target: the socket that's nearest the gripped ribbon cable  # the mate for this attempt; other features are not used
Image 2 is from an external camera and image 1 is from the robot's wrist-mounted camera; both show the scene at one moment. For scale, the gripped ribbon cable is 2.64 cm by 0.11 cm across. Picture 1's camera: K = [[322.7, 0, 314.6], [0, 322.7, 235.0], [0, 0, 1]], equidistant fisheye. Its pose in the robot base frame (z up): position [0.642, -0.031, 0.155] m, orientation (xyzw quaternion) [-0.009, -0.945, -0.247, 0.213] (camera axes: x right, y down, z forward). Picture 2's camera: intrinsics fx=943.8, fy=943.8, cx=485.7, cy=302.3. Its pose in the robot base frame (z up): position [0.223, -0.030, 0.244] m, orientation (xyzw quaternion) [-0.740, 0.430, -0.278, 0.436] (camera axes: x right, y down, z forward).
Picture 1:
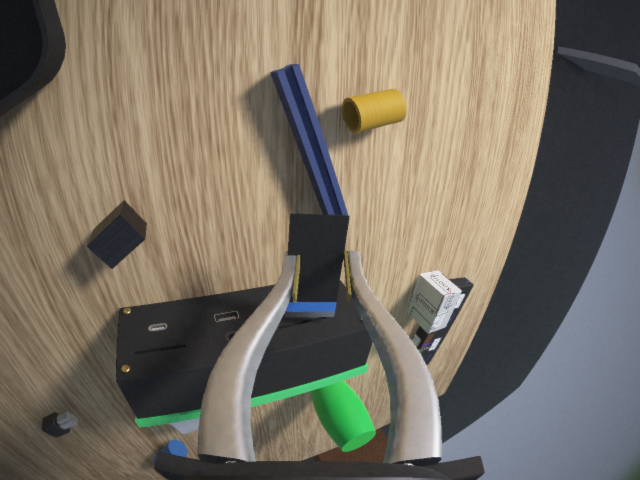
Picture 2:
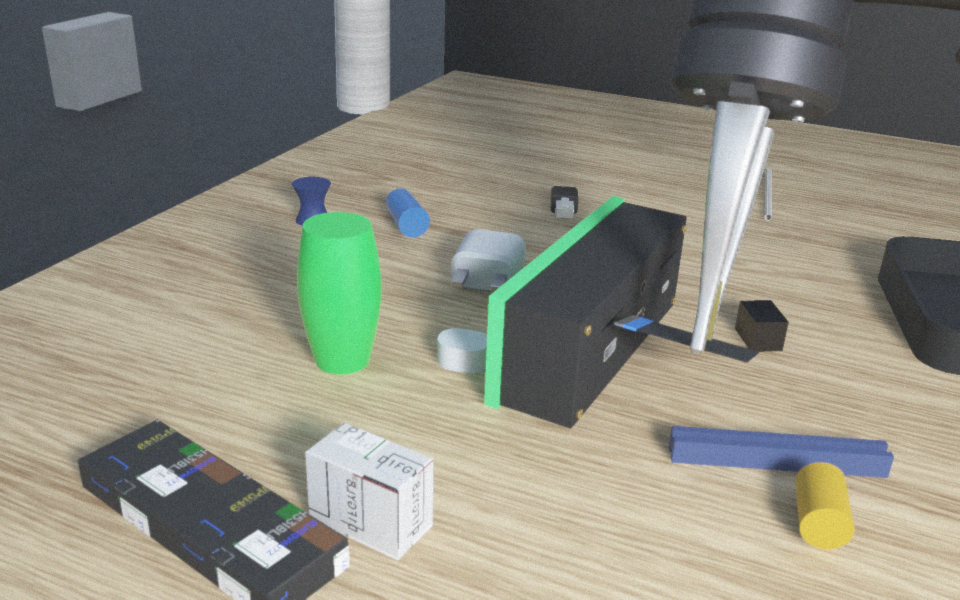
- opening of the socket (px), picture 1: (302, 322)
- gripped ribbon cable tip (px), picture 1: (309, 316)
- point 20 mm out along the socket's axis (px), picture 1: (305, 293)
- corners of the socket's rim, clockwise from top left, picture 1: (278, 326), (324, 315), (325, 317), (279, 328)
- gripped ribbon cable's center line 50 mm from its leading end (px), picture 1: (318, 232)
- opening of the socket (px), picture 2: (613, 319)
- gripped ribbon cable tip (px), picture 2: (623, 319)
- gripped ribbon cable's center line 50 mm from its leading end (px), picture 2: (732, 351)
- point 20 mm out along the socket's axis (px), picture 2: (655, 331)
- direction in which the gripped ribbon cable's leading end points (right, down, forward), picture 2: [-0.88, -0.26, 0.40]
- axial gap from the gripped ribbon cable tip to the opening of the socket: 6 mm
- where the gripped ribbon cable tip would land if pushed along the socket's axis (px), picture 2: (612, 316)
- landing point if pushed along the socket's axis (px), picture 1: (308, 324)
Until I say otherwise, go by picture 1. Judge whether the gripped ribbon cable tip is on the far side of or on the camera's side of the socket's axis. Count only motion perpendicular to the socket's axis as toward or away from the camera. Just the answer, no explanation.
camera's side
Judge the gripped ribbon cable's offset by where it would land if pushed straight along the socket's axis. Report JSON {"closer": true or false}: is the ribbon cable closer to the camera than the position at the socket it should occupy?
{"closer": true}
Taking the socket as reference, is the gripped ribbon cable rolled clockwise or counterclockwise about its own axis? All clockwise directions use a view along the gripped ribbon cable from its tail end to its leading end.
clockwise
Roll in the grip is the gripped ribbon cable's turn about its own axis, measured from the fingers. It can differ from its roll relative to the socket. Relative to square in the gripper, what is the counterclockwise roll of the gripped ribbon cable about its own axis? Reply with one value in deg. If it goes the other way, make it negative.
8
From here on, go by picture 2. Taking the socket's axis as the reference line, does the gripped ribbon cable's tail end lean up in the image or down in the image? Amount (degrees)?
down, 1°
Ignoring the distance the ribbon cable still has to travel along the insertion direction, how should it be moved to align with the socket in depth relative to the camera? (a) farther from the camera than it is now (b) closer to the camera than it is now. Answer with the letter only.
a
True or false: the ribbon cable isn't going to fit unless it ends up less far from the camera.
False
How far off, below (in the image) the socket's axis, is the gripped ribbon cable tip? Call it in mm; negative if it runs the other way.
-1
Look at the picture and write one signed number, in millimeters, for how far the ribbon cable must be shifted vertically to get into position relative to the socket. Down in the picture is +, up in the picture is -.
+1 mm
